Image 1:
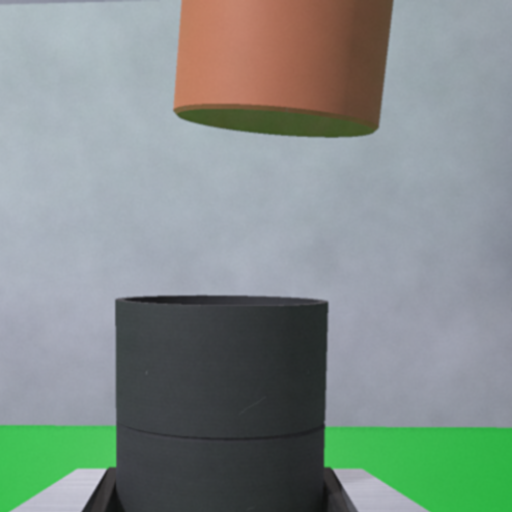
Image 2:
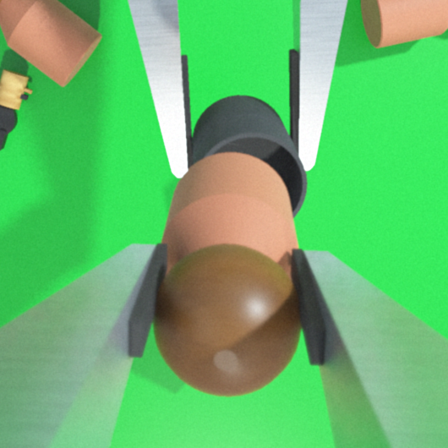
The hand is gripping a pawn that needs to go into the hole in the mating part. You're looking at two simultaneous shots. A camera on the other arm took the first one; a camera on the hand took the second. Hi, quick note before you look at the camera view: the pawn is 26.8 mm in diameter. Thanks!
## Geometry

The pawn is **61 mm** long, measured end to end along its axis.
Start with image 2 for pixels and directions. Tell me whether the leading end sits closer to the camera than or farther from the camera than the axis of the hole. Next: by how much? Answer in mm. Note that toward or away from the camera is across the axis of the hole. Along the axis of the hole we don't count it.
closer, 5 mm

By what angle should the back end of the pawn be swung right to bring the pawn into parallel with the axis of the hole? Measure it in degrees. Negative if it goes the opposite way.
4

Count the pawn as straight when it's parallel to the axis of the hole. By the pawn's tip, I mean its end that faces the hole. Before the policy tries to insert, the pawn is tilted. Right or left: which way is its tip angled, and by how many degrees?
Right, 4 degrees

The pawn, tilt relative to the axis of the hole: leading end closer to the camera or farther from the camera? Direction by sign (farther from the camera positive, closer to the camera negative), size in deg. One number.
3

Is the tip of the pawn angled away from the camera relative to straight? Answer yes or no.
yes
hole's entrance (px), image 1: (221, 299)
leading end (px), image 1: (275, 124)
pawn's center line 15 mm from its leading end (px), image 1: (286, 3)
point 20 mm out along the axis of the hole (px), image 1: (223, 152)
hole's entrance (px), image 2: (251, 186)
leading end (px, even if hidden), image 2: (230, 208)
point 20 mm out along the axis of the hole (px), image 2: (259, 218)
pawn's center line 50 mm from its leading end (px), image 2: (226, 321)
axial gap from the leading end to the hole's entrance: 23 mm
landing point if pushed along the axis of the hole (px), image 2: (224, 172)
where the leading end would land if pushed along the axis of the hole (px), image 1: (271, 301)
